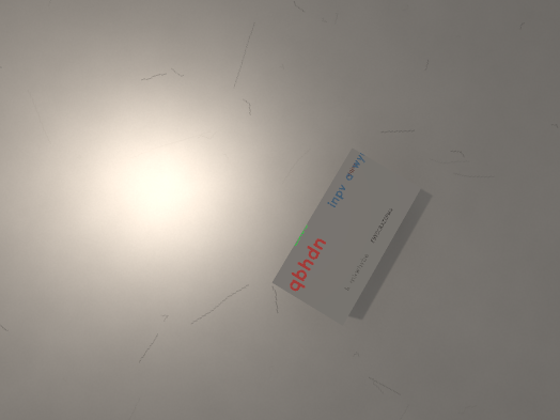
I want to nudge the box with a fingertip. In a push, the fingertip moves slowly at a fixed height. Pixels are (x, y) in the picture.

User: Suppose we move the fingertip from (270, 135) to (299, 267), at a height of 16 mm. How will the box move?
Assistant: It slides, and turns counterclockwise by about 20° (seen from above).
